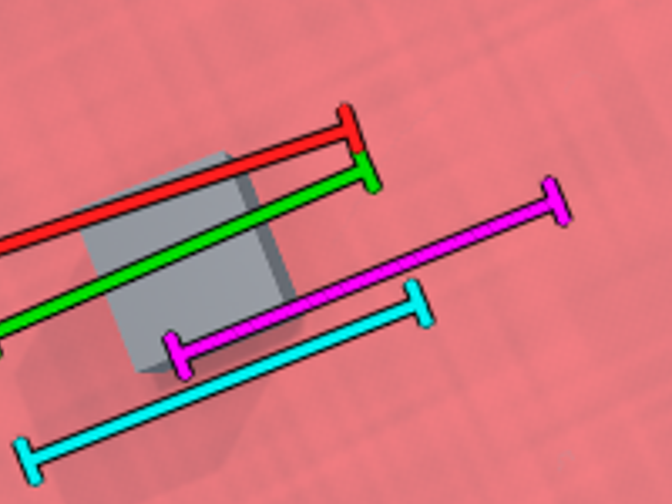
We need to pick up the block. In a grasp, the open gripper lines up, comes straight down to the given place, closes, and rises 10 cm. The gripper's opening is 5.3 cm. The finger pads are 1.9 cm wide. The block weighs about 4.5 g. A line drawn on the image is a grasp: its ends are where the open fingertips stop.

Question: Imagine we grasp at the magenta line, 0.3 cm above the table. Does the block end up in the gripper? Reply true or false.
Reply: false
